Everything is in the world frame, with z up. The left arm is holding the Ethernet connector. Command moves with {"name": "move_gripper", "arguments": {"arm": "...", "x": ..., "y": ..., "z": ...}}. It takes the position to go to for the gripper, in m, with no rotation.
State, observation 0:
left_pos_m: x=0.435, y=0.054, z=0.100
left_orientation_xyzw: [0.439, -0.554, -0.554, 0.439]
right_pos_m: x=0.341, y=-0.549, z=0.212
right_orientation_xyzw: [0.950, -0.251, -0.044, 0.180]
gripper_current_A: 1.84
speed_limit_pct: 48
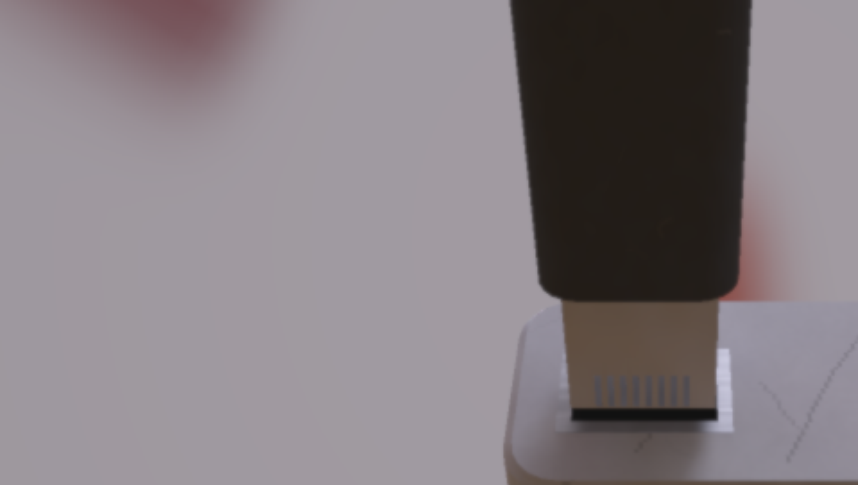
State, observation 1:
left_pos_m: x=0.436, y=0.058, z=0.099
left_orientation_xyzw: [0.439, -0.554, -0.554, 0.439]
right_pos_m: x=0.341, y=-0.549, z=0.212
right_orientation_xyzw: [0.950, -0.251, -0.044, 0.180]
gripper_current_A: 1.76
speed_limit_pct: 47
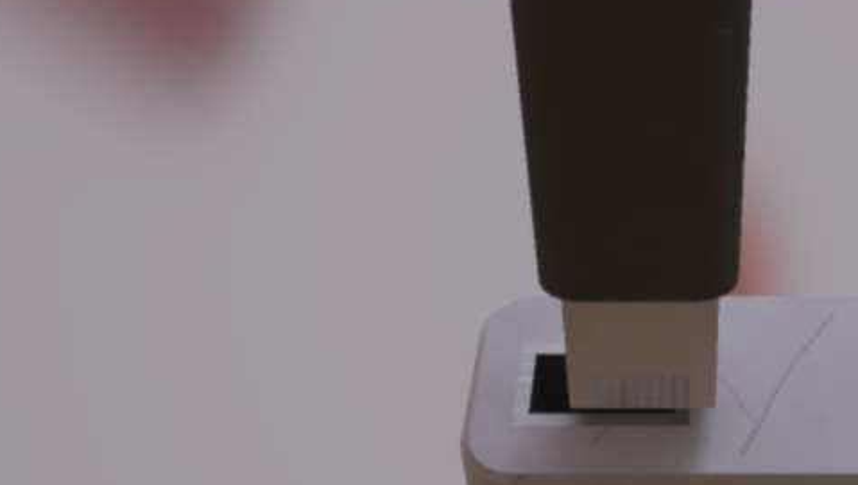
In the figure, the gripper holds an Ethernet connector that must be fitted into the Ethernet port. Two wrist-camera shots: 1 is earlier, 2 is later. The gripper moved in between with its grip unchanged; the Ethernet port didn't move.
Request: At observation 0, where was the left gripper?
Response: x=0.435, y=0.054, z=0.100

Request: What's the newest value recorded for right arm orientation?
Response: [0.950, -0.251, -0.044, 0.180]

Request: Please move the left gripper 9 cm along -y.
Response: {"name": "move_gripper", "arguments": {"arm": "left", "x": 0.436, "y": -0.032, "z": 0.099}}
